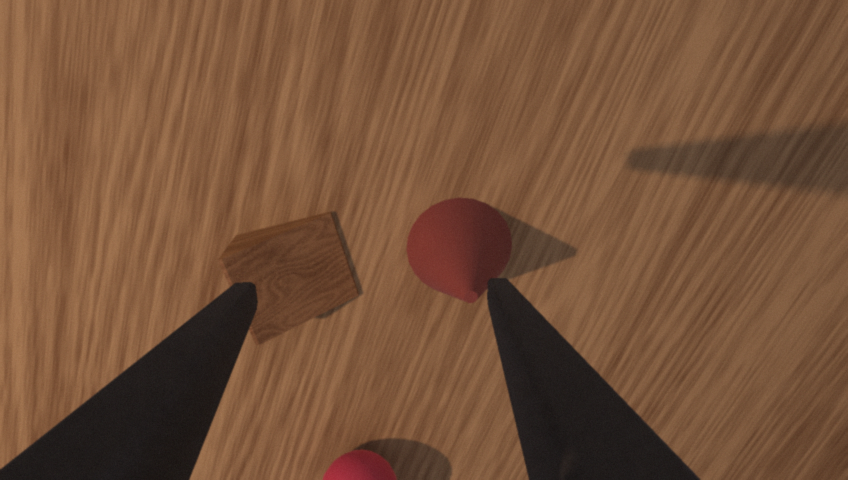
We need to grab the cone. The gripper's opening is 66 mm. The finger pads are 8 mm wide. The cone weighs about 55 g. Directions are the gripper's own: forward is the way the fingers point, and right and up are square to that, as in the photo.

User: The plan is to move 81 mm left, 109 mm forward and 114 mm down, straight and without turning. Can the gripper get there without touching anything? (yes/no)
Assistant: yes

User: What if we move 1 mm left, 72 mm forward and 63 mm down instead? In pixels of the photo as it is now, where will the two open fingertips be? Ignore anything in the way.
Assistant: [310, 339] and [456, 336]

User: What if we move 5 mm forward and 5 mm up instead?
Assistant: [259, 271] and [485, 267]

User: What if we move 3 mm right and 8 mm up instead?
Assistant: [265, 268] and [500, 264]

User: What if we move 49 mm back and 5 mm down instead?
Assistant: [201, 427] and [519, 419]

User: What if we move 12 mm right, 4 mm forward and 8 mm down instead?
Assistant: [304, 310] and [524, 306]

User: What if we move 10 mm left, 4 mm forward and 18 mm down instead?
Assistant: [234, 339] and [451, 334]

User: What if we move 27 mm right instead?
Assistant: [352, 291] and [580, 287]

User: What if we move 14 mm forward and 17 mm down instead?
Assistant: [274, 318] and [478, 314]
